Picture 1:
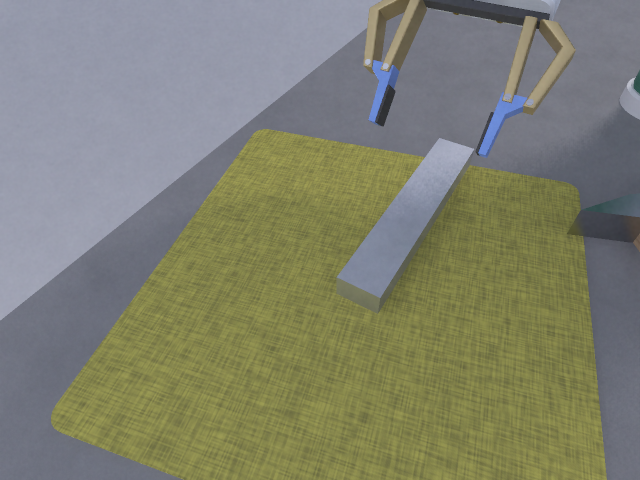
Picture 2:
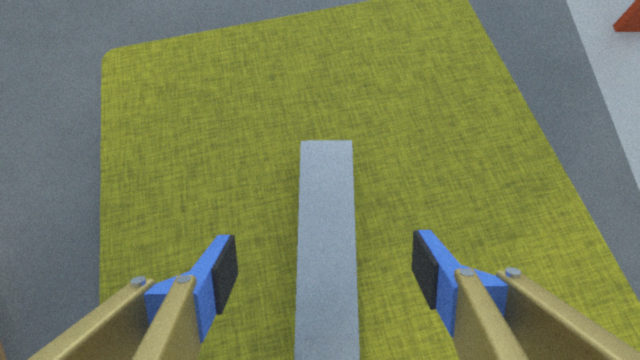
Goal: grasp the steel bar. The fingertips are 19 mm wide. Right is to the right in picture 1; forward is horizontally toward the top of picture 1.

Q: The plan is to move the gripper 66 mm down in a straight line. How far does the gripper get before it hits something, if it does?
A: All the way
